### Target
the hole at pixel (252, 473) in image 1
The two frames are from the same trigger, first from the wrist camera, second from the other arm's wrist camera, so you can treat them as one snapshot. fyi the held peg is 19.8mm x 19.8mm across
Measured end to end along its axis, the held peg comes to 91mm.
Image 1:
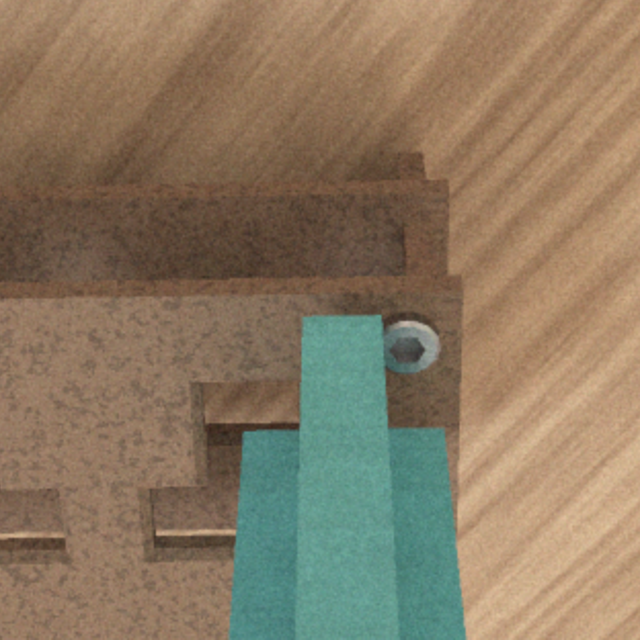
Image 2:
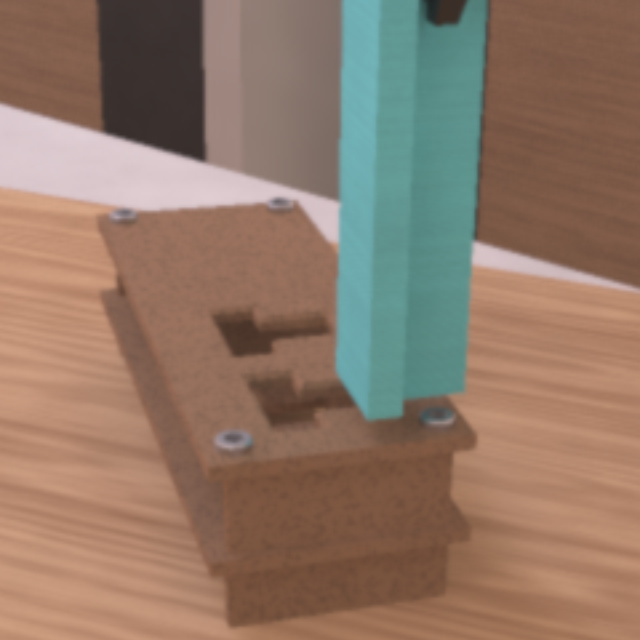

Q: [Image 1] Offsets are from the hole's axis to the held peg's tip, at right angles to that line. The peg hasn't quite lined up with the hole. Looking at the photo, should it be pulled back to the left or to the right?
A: It should be pulled back to the left.

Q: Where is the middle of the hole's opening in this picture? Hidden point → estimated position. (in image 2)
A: (320, 395)

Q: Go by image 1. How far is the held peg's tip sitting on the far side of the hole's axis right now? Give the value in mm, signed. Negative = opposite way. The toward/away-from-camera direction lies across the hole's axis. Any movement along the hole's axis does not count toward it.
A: -13

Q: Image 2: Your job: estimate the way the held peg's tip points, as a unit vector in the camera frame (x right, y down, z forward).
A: [-0.04, 0.90, 0.43]

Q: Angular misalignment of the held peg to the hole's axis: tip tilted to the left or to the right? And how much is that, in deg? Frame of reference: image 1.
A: 0 degrees

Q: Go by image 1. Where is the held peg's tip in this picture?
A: (343, 399)

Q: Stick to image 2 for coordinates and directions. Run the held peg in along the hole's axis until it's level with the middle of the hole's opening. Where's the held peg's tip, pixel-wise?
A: (404, 410)

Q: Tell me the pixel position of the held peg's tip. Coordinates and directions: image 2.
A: (405, 389)

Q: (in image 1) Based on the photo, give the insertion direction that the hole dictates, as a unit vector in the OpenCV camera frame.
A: [-0.01, -0.45, 0.89]

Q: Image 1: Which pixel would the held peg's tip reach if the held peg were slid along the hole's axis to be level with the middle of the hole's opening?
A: (343, 372)

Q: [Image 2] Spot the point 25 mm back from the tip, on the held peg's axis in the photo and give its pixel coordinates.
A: (410, 258)
